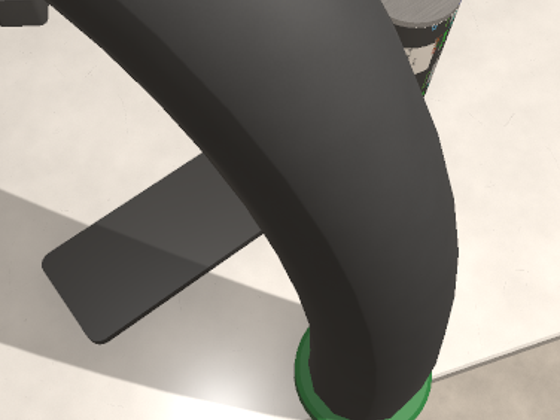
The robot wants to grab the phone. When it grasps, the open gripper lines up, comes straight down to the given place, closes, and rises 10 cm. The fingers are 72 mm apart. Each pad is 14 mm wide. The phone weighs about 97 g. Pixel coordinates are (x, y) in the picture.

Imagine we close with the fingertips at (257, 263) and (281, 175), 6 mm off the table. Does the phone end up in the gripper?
No.
